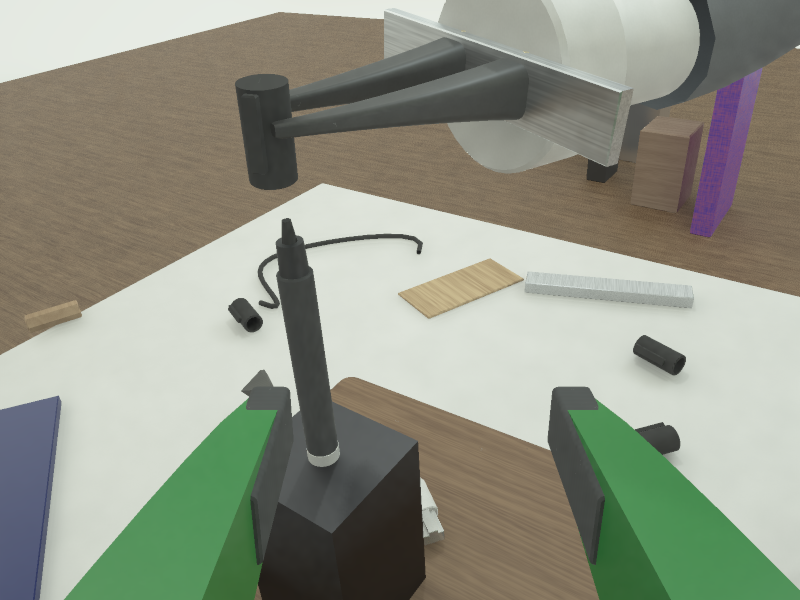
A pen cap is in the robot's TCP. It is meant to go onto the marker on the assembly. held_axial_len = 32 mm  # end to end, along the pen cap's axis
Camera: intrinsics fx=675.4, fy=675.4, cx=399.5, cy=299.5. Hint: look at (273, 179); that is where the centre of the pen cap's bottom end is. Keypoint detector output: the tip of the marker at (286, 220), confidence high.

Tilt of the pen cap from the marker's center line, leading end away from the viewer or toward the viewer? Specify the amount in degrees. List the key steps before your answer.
If it were straight, the pen cap would be seen about 69° from end-on
It's seen about 65° from end-on
Its back end leans 69 - 65 = 4° toward the viewer, so its leading end points away from the viewer
=> away, 4°
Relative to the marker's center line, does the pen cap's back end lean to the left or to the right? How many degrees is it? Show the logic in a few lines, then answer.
Leading end at (273, 179)
30 mm back along its center line: (262, 87)
If it were straight, that would be at (258, 85)
The difference has a component of 3.8 px to the right
At about 3.39 px/mm, that's 3.8 / 3.39 = 1.1 mm
Its back end leans asin(1.1 / 30) = 2° that way, so its leading end points to the left
=> right, 2°
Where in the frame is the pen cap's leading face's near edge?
(275, 190)
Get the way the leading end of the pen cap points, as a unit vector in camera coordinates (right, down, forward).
[0.01, 0.81, 0.58]
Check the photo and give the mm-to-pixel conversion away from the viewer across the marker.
1.2
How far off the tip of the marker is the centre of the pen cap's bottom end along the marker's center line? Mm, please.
15.0 mm
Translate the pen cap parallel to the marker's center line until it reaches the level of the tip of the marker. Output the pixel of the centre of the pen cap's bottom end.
(280, 221)
